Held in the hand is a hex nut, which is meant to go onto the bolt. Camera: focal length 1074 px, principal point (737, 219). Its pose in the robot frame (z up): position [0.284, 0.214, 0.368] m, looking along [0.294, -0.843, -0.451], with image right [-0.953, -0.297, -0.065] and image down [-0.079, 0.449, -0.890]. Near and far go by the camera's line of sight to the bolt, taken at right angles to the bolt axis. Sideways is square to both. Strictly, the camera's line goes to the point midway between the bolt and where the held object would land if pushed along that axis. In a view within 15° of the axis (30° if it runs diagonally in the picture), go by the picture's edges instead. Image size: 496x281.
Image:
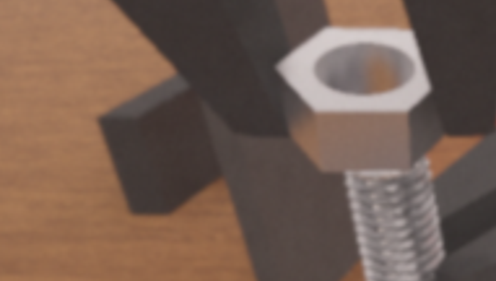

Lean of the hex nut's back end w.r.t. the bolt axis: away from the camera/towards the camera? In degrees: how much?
14° towards
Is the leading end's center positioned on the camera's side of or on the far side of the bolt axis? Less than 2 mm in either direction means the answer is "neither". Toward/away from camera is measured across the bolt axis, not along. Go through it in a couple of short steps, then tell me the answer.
Leading end at (370, 129), bolt at (385, 157)
Gap along the axis ≈ 5.2 mm
Pushed straight on, it lands at (377, 170)
Its miss has a component of 12.1 px towards the camera
Scale that way ≈ 3.46 px/mm
Offset = 12.1 / 3.46 = 3.5 mm
So: camera's side
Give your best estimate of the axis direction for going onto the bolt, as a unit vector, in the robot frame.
[0.07, -0.01, -1.00]
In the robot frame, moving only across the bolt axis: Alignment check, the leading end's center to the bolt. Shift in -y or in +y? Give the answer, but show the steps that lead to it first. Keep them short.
Move right ≈ 1.1 mm, along [-0.79, -0.61, -0.04]
Move away from the camera ≈ 3.5 mm, along [0.61, -0.79, 0.05]
y: 1.1 × -0.61 + 3.5 × -0.79 = -3.4 mm
So: -y
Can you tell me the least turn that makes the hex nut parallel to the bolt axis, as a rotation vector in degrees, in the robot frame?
[8, 12, 0]
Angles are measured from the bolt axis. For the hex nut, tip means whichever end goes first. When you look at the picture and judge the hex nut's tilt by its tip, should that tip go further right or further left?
The tip should go further right.
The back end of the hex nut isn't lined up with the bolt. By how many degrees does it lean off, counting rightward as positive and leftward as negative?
+5°
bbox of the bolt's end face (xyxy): [344, 140, 425, 174]
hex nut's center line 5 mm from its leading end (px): (367, 94)
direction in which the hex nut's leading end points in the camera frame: [-0.15, 0.75, 0.64]
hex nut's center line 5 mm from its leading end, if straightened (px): (362, 89)
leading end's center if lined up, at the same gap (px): (378, 117)
